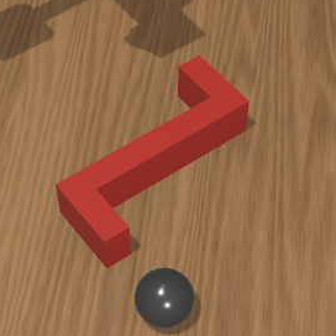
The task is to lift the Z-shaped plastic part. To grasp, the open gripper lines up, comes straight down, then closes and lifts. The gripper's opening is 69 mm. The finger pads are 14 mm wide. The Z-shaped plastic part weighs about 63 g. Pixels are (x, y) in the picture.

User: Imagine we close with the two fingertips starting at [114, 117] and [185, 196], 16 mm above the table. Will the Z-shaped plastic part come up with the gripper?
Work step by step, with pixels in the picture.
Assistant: Way in: clear.
The fingers overlap it by 9 mm from their tips.
Width at the pads: 15 mm
Once gripped, the pads press on it head-on.
Weight: about 63 g
Center of mass: [155, 156], 4 mm horizontally from the middle of where it's gripped
The pads can hold that.
Answer: Yes.
